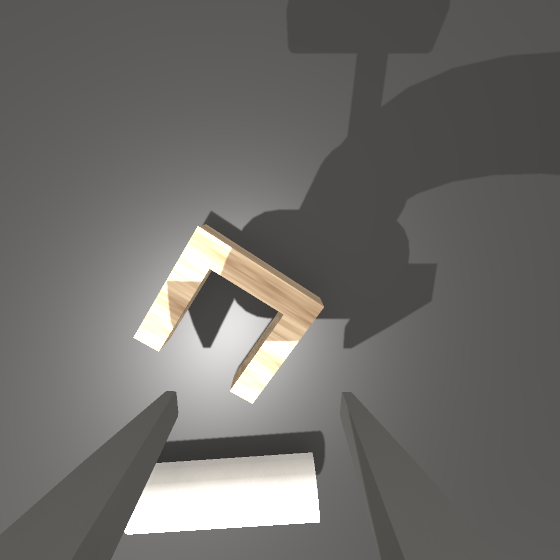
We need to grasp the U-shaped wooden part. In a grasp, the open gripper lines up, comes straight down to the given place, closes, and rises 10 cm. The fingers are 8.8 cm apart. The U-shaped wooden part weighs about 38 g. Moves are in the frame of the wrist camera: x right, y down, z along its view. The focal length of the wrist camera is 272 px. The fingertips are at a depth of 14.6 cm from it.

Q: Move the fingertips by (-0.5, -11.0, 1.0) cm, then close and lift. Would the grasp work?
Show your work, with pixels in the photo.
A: Open fingertips: (175, 203) and (328, 204)
Their height above the table: 0.6 cm
Way in: clear.
Between the pads: nothing. They close 0.4 cm to the side of it.
Answer: No

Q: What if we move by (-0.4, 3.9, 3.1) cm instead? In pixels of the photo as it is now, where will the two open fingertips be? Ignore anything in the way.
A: (189, 441) and (324, 441)

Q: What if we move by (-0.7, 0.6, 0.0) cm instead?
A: (164, 414) and (327, 415)

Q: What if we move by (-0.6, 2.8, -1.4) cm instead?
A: (155, 471) and (335, 472)
